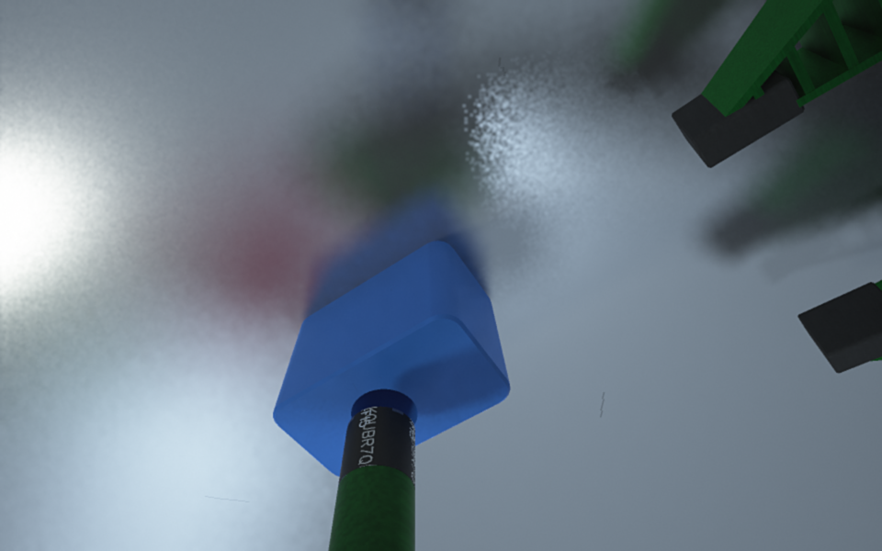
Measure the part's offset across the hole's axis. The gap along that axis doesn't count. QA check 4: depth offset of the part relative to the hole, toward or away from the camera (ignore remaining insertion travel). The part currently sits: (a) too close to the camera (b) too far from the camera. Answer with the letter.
a

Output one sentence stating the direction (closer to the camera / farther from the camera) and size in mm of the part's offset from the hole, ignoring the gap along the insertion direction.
The part is 3.8 mm closer to the camera.
